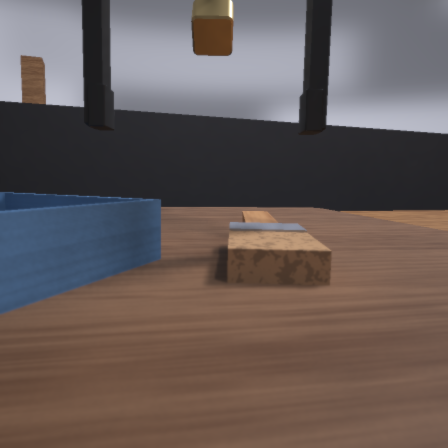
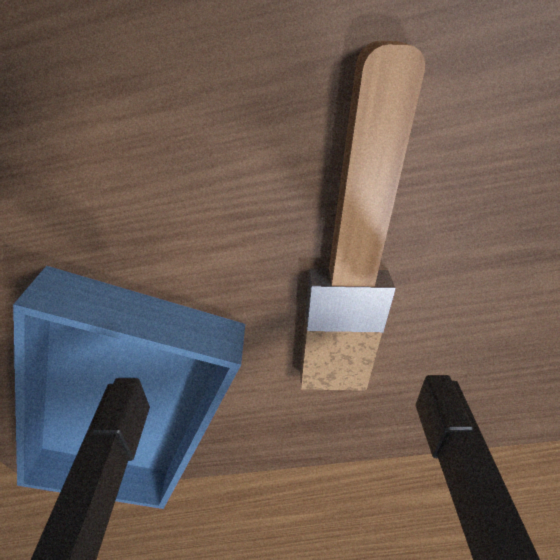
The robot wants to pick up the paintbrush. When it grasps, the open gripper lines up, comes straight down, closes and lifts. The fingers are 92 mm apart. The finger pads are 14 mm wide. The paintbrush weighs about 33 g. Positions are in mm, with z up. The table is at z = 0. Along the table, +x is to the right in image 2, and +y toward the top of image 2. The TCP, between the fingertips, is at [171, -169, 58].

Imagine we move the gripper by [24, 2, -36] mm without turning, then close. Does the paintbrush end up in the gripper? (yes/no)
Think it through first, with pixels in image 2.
Open fingertips: [228, 314] and [453, 312]
Their height above the table: 22 mm
Way in: clear.
Between the pads: nothing. They close 9 mm short of it.
Answer: no
